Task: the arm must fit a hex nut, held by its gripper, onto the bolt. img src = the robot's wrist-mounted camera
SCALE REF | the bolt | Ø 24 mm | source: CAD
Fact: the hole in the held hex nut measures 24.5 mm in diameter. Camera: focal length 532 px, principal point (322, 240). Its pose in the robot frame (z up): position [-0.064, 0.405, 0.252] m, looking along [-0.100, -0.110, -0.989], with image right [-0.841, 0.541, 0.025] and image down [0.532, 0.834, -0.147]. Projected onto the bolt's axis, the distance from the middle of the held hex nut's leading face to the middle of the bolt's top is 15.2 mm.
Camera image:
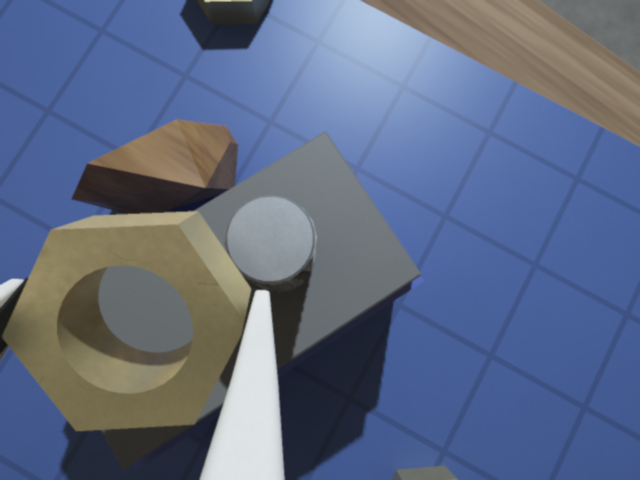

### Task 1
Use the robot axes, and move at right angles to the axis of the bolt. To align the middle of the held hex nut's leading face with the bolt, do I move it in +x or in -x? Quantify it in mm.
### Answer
-x, 28.9 mm
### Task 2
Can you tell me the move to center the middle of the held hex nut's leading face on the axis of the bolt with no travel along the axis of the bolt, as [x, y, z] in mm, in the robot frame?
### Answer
[-28.9, -0.5, 0.0]
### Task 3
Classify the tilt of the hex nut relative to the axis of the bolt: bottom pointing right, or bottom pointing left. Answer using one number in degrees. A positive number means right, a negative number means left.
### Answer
-1.2
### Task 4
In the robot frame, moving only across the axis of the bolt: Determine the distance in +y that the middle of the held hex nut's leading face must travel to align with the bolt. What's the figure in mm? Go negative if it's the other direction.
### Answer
-0.5
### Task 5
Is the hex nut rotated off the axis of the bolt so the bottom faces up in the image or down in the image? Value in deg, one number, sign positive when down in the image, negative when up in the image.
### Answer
-18.2
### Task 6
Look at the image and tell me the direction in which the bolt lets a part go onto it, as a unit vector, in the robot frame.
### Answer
[0.00, 0.00, -1.00]
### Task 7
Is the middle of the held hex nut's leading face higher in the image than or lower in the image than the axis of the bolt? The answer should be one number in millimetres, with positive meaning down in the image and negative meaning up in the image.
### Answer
16.1
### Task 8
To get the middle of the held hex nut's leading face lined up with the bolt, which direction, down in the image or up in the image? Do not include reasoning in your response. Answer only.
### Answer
up
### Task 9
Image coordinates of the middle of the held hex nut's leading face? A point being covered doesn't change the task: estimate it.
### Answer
(154, 299)
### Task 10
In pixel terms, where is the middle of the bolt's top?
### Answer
(270, 238)
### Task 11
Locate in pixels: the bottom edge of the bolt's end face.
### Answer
(269, 281)
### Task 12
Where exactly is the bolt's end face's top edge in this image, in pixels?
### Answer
(270, 196)
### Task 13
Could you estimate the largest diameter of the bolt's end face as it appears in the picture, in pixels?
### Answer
85 px
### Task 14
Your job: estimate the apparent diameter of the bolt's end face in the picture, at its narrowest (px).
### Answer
83 px
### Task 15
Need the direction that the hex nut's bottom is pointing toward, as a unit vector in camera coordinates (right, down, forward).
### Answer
[-0.04, -0.17, 0.98]
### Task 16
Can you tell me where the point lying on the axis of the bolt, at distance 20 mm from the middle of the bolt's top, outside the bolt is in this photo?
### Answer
(263, 224)
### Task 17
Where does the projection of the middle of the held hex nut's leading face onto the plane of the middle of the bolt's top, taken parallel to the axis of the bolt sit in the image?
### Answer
(172, 301)
